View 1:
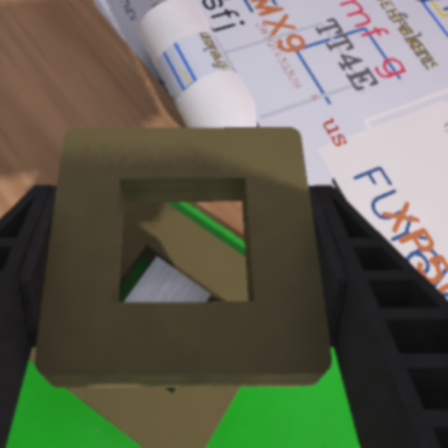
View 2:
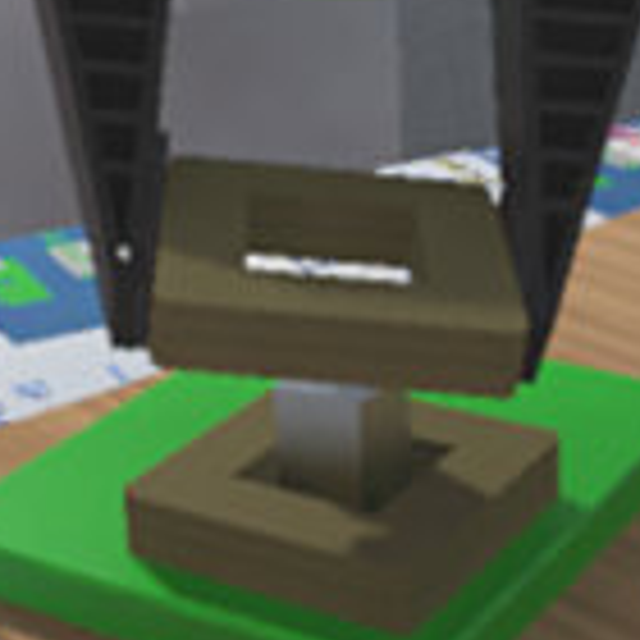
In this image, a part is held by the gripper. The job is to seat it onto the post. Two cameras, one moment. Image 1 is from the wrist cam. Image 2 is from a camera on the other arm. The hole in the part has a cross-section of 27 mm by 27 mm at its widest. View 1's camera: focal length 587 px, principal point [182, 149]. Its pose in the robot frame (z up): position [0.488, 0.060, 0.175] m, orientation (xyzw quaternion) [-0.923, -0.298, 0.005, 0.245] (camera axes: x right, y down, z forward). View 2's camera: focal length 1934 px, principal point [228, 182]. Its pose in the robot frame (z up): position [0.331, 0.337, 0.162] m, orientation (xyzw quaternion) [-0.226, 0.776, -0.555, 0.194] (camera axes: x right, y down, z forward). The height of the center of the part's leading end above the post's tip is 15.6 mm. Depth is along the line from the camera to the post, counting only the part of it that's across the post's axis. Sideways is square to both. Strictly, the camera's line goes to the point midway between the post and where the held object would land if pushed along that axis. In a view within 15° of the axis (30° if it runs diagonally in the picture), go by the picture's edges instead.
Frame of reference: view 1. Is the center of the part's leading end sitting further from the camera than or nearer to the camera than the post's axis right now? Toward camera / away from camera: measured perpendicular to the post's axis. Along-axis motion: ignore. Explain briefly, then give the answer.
View 1: bottom at [183, 257], post at [165, 301]
View 2: bottom at [327, 300], post at [341, 376]
Let g be the gap along the axis, d the offset away from view 1's camera, and s the offset to the right in view 1
s ≈ -0.7 mm
In view 1 it looks 10.0 mm out along the axis: 0.24 g + 0.97 d + 0.01 s = 10.0
In view 2 it looks 11.8 mm out along the axis: 0.92 g - 0.37 d + 0.16 s = 11.8
Solving: g = 15.5 mm, d = 6.5 mm
Answer: further
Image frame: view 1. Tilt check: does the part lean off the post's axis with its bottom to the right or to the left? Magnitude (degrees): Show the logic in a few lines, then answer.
Bottom at [183, 257]
10 mm back along its center line: [182, 238]
If it were straight, that would be at [189, 242]
The difference has a component of 8.4 px to the left
At about 4.96 px/mm, that's 8.4 / 4.96 = 1.7 mm
Its top leans asin(1.7 / 10) = 10° that way, so its bottom points to the right
Answer: 10 degrees right
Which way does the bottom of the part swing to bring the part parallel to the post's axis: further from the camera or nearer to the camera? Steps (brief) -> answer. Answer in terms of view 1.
Bottom at [183, 257]
10 mm back along its center line: [182, 238]
If it were straight, that would be at [189, 242]
The difference has a component of 1.3 px further from the camera
At about 4.69 px/mm, that's 1.3 / 4.69 = 0.3 mm
Its top leans asin(0.3 / 10) = 2° that way, so its bottom points nearer to the camera
Answer: further
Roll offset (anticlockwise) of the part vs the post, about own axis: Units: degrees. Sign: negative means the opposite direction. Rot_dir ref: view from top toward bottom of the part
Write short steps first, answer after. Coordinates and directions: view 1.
Across its bottom, its midline runs from [60, 258] to [305, 256]
Matched to the post, that would run from [86, 197] to [292, 325]
So it's rolled about 34° anticlockwise
Answer: 34
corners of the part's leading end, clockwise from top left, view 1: [72, 154], [292, 153], [322, 386], [45, 388]
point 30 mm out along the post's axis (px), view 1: [182, 266]
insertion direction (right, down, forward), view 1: [-0.14, 0.46, 0.88]
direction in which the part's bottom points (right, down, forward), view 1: [0.01, 0.54, 0.84]
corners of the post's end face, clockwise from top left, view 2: [274, 385], [326, 350], [408, 368], [358, 404]
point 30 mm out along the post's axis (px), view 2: [335, 199]
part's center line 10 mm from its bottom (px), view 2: [334, 242]
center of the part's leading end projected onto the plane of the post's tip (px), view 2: [330, 393]
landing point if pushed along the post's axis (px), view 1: [174, 276]
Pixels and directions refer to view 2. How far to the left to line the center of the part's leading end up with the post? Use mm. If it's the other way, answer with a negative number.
-1.9
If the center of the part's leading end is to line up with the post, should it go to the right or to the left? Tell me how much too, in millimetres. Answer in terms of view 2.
1.9 mm right
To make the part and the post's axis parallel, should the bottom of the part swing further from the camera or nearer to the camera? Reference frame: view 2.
nearer
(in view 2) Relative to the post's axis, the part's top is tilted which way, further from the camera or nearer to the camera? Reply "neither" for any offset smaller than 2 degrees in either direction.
nearer
